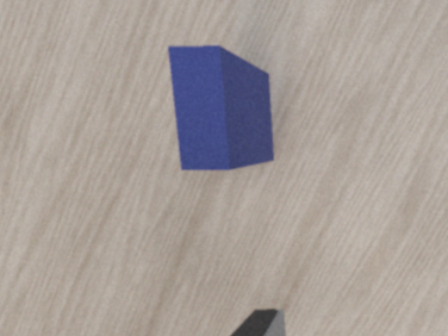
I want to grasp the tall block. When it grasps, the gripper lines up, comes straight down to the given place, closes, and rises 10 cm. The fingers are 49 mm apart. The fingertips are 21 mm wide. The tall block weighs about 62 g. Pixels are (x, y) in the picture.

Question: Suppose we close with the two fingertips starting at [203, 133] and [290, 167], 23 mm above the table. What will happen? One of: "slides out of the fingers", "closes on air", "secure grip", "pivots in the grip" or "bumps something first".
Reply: secure grip
